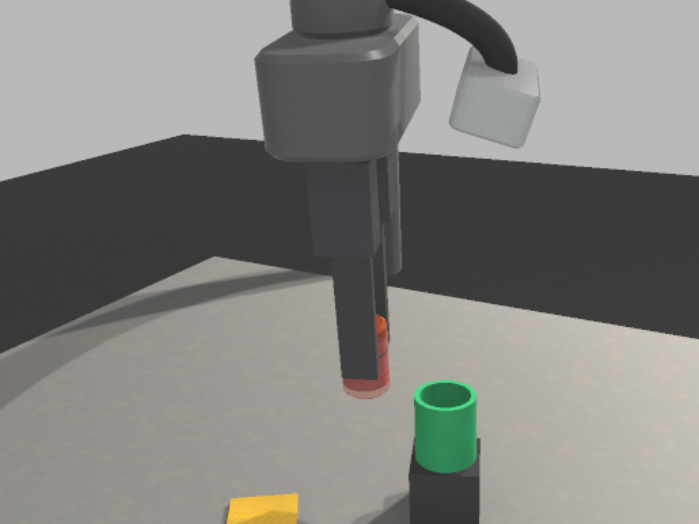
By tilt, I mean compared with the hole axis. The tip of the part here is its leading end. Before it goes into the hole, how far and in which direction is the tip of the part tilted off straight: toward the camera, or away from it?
5° away from the camera
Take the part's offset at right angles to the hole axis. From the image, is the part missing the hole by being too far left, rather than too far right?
Yes
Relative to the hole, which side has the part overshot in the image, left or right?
Left
